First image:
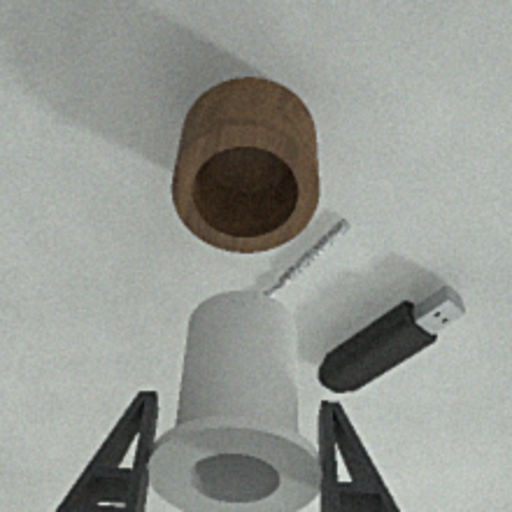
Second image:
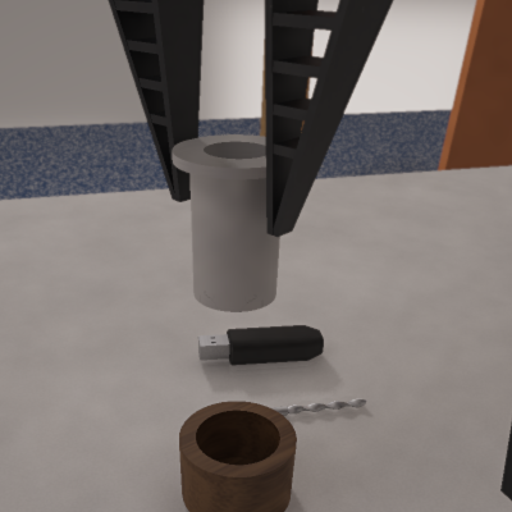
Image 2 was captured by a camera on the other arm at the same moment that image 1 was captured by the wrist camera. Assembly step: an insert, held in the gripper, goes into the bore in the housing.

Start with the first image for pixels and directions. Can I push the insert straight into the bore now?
Yes. It's lined up and straight, so slide it straight in.
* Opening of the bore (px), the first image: (245,194)
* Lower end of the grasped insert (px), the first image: (241,330)
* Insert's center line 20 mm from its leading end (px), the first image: (237,419)
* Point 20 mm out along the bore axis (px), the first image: (241,250)
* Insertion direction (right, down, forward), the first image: [0.07, -0.75, 0.65]
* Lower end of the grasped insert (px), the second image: (234,292)
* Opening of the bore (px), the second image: (237,436)
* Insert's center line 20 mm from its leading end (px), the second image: (236,206)
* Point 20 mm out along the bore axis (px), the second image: (239,377)
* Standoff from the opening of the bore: 0.0444 m
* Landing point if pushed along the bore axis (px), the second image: (232,436)
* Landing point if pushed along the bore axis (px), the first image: (249,189)
